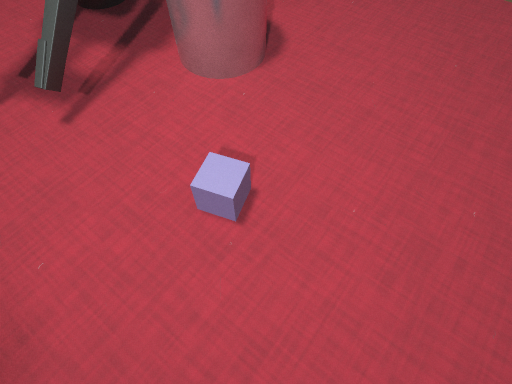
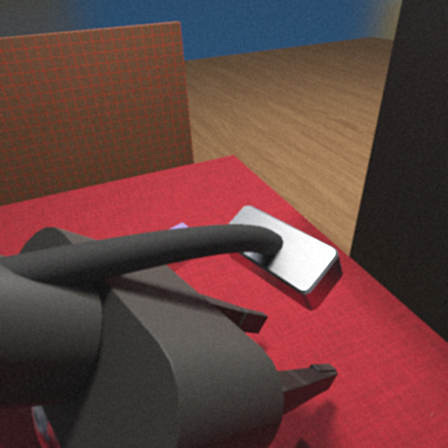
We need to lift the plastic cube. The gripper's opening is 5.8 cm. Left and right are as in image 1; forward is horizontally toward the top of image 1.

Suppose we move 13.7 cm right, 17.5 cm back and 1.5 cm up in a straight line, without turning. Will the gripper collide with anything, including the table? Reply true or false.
false
